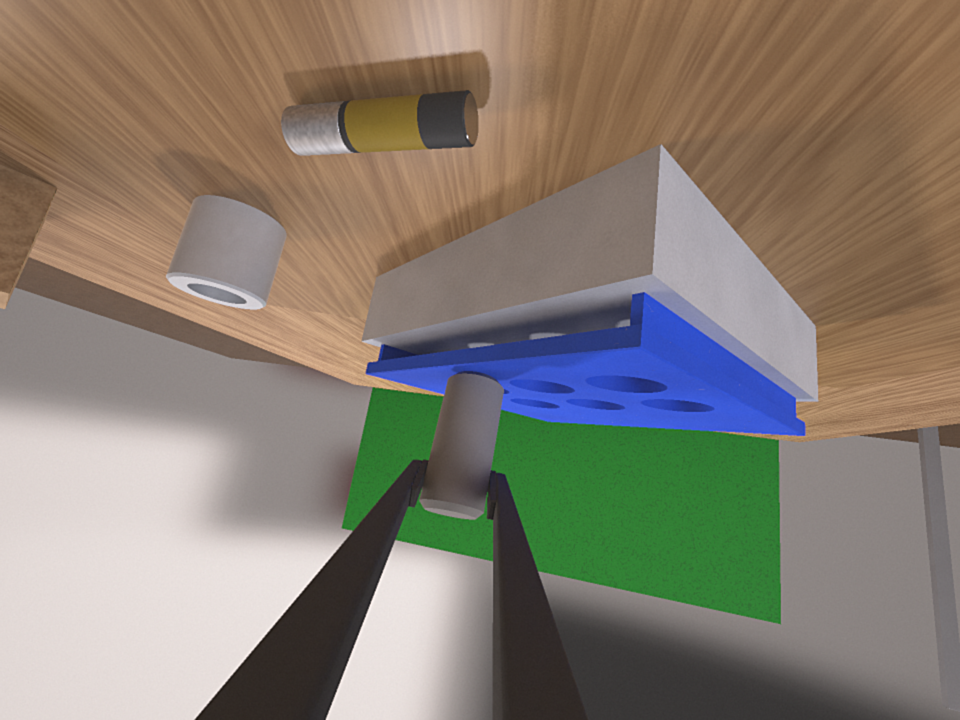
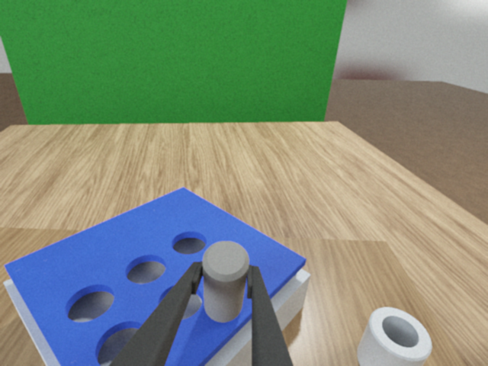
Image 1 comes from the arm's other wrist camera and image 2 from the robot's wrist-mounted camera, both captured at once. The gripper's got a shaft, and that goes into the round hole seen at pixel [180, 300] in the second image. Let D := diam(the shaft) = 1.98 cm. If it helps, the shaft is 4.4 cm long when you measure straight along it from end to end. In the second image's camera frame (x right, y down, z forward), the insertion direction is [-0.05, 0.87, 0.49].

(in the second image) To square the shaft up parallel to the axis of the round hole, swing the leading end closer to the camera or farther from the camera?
closer

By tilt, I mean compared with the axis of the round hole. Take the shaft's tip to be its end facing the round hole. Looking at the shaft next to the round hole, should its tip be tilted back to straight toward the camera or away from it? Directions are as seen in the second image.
Its tip should be tilted back toward the camera.

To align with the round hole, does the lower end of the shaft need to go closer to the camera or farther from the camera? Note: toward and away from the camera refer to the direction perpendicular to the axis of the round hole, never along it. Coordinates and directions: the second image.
farther

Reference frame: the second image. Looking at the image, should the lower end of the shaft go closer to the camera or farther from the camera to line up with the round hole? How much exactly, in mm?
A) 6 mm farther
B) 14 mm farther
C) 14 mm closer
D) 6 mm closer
A

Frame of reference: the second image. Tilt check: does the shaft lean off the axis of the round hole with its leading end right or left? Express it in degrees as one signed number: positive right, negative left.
0.6
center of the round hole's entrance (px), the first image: (541, 386)
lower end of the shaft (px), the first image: (476, 381)
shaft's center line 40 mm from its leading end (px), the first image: (452, 500)
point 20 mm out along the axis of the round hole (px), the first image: (534, 444)
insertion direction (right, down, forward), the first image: [0.15, -0.96, 0.24]
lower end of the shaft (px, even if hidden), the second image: (223, 304)
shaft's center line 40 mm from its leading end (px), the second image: (225, 262)
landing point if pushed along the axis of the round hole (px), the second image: (223, 306)
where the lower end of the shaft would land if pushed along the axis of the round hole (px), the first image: (477, 375)

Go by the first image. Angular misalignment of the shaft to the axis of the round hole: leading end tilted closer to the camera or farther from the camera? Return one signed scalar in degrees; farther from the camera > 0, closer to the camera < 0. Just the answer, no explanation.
13.4

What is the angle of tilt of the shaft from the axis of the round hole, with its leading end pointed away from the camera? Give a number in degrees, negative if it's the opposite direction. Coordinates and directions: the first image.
13.4
